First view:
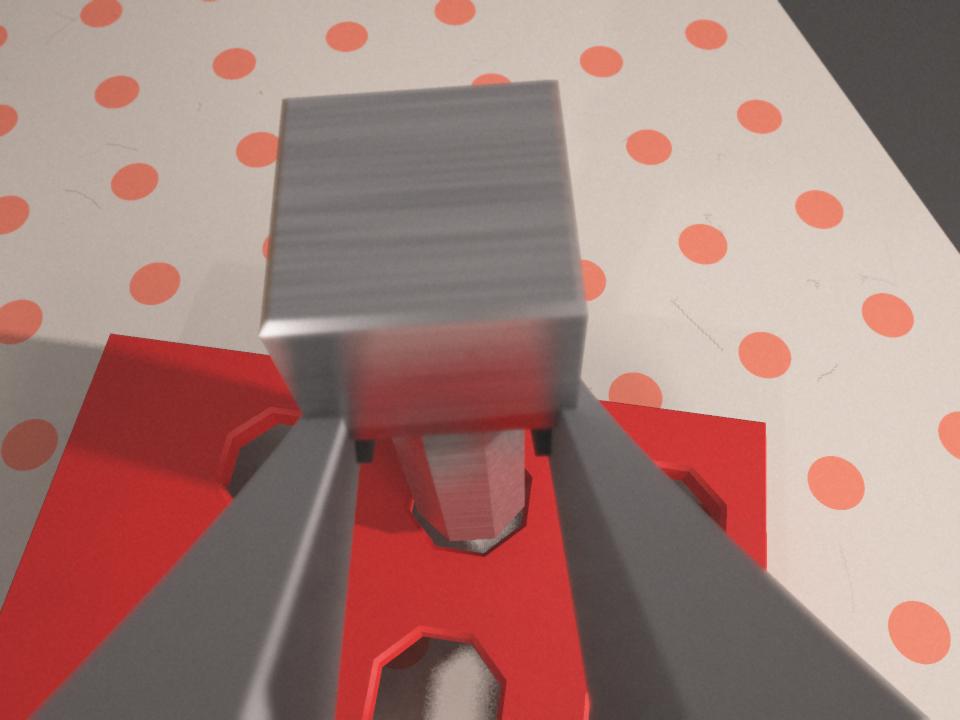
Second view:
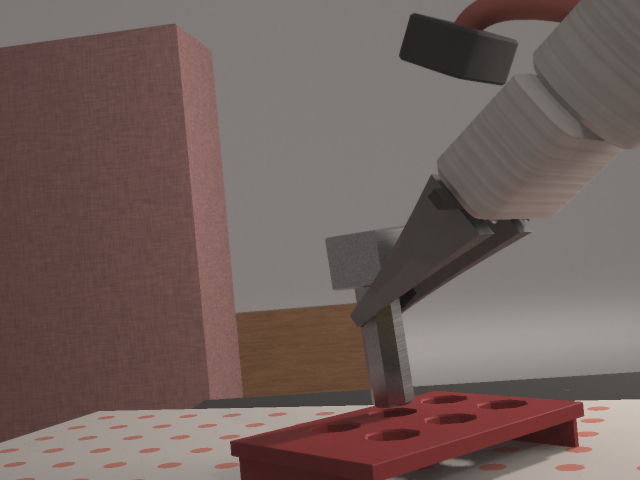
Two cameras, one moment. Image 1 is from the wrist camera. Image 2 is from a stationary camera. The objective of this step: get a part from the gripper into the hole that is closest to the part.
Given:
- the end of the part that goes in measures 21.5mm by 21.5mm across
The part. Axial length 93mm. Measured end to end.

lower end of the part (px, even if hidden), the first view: (470, 490)
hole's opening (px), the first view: (468, 492)
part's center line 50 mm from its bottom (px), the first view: (451, 377)
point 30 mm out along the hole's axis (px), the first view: (466, 441)
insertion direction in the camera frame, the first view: [0.00, 0.45, 0.89]
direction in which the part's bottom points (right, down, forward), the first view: [0.05, 0.48, 0.87]
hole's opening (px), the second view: (392, 412)
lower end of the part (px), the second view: (393, 403)
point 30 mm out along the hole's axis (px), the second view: (387, 356)
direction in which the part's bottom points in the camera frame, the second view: [0.15, 0.99, 0.01]
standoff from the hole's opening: 4.8 mm
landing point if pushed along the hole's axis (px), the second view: (394, 412)
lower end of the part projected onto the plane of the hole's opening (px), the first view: (470, 497)
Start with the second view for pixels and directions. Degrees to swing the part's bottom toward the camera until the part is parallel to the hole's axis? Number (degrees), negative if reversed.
1
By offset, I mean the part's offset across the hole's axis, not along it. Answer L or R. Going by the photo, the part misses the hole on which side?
R
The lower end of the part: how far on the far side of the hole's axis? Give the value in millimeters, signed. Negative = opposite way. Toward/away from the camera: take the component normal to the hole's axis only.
-0.2
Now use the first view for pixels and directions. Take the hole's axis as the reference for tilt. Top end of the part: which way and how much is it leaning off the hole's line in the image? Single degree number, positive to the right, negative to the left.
-3°
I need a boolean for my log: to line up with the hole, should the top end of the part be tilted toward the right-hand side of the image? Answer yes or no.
yes
